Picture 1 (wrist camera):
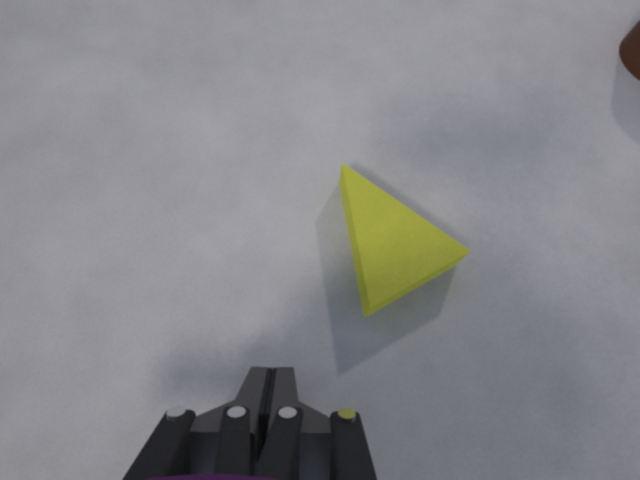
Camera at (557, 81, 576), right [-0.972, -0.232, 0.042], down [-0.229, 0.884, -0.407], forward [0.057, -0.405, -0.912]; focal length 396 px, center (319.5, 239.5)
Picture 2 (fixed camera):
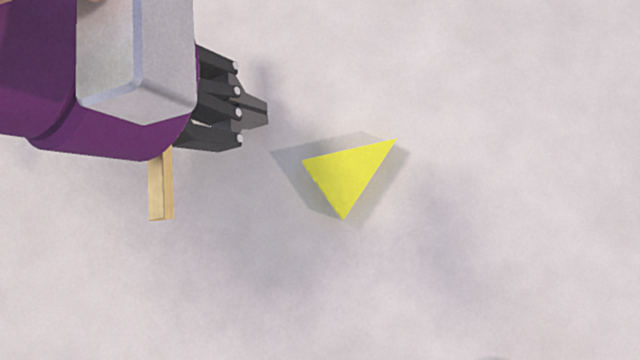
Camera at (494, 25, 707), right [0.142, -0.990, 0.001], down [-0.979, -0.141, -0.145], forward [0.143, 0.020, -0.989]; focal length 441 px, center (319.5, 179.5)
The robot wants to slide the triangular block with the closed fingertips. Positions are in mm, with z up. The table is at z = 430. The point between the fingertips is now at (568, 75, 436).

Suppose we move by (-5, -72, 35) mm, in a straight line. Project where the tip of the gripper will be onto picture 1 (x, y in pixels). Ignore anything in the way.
(341, 155)

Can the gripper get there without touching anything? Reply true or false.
true
